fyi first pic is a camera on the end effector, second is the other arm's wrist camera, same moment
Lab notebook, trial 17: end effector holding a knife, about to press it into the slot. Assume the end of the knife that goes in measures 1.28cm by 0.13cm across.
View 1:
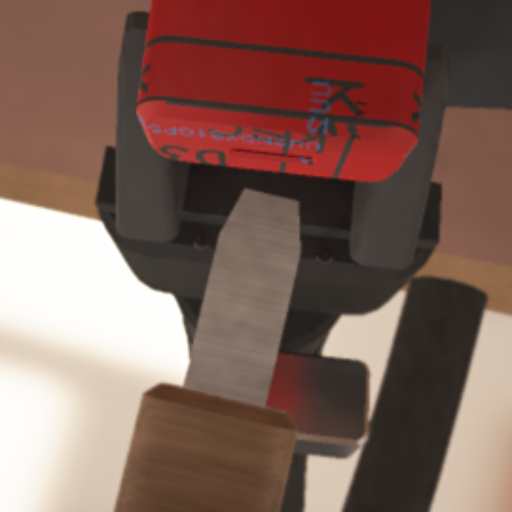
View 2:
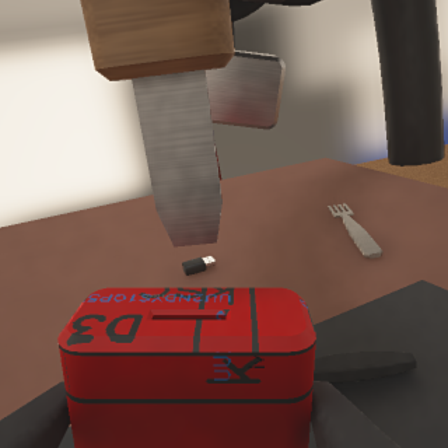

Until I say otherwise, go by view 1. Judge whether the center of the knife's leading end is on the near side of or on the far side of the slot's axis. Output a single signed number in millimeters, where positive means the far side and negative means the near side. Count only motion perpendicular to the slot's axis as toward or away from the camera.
-9.8
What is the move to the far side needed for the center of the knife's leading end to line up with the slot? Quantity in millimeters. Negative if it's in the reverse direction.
9.8
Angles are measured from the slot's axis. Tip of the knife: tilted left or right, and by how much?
Right by 7°
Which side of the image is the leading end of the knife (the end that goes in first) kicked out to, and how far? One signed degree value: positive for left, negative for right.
-7°
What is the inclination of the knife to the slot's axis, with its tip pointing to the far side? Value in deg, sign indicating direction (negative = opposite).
-1
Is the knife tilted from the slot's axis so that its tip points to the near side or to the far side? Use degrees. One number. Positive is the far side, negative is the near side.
-1
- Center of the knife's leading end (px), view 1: (271, 195)
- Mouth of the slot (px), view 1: (272, 156)
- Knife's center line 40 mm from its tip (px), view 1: (211, 448)
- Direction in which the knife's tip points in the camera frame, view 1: [0.23, -0.97, 0.08]
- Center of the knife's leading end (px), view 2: (195, 244)
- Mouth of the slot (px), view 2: (189, 314)
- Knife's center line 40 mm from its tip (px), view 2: (160, 25)
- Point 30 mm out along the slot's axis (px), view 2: (182, 152)
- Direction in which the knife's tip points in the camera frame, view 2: [0.11, 0.94, 0.33]
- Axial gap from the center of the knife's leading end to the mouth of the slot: 10.1 mm
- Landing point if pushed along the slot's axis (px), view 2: (197, 290)
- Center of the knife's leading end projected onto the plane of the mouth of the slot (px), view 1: (278, 133)
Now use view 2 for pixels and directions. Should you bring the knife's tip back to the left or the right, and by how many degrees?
The left, 7°
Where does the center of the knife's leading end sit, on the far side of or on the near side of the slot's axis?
Far side
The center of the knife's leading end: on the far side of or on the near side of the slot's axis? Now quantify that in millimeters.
Far side, 9.6 mm
